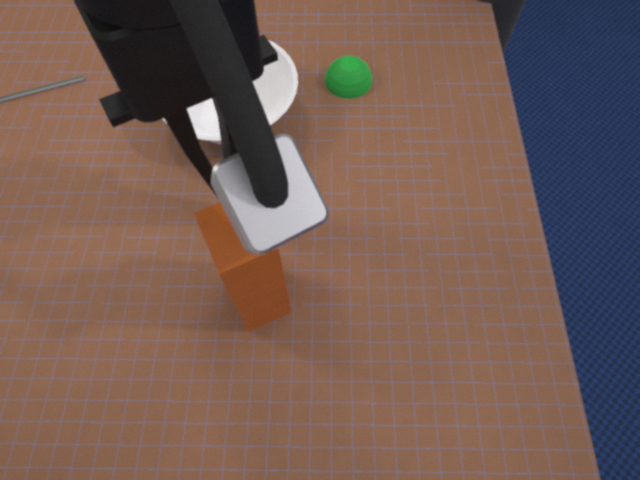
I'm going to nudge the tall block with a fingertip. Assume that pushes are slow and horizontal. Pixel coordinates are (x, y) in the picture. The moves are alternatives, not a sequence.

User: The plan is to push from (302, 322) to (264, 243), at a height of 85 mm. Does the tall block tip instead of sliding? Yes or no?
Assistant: Yes

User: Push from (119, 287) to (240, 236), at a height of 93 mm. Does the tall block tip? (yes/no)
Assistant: yes
